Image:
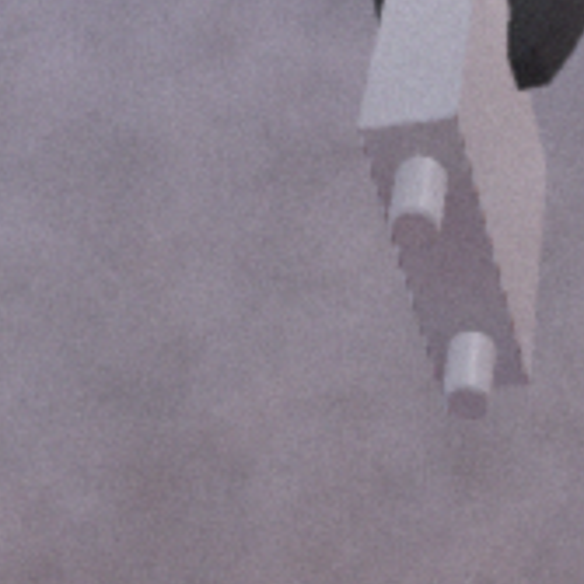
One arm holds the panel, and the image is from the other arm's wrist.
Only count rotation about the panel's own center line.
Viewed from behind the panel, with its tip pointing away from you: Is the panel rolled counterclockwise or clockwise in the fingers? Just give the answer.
Counterclockwise
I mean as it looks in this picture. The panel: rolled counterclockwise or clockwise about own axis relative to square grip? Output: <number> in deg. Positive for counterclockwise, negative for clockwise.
-4.0
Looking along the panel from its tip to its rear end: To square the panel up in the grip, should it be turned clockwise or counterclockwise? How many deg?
Counterclockwise, 4.0°
